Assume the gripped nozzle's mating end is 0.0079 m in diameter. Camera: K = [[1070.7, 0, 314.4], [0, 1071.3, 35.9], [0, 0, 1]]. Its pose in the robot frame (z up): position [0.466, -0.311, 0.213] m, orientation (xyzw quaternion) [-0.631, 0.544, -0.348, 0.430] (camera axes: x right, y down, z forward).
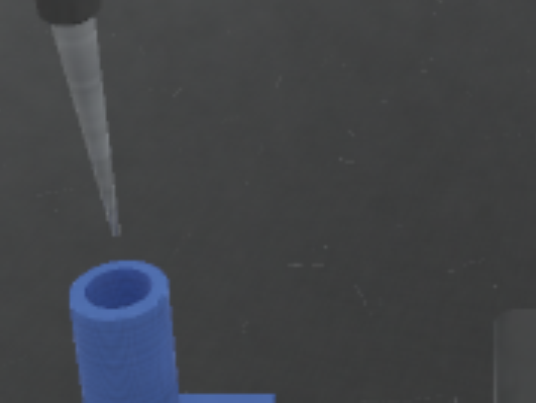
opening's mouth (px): (118, 288)
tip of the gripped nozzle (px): (116, 233)
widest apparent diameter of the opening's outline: 68 px
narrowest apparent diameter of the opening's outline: 39 px
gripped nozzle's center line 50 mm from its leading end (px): (73, 24)
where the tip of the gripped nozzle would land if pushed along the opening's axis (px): (121, 281)
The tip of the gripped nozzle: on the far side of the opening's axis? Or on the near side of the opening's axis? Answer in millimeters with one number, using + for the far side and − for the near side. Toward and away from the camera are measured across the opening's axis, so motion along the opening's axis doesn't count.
+2.1
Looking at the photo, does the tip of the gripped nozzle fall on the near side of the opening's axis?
no
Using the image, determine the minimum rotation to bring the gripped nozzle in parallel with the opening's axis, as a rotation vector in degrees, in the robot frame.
[0, 10, 0]
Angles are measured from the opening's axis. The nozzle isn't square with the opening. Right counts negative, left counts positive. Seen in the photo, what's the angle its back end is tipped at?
4°
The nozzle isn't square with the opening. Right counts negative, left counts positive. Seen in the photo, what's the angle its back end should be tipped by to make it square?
-4°
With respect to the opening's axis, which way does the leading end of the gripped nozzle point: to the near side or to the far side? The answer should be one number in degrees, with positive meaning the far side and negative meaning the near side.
+9
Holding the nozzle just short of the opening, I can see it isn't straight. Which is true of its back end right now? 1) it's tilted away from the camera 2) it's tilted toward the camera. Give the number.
2
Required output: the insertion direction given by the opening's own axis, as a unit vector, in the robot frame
[0.00, 0.00, -1.00]
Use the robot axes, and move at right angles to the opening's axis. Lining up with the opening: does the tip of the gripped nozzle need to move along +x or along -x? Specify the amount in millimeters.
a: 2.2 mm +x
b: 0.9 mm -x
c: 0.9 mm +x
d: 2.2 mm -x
d
